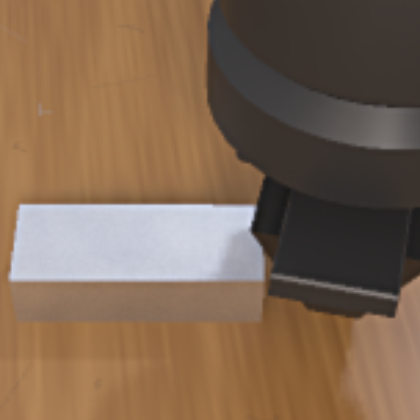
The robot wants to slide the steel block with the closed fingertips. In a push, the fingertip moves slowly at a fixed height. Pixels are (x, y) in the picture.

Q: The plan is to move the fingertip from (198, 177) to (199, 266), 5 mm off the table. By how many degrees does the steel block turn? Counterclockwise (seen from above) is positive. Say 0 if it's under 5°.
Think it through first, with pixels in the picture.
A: In the picture, it goes mostly down.
The center of mass is at (139, 263). Projected to the push's height, it's at (140, 270).
The push's line passes right of the center of mass.
Pushing down, right of the center of mass, turns it clockwise.
Answer: -40
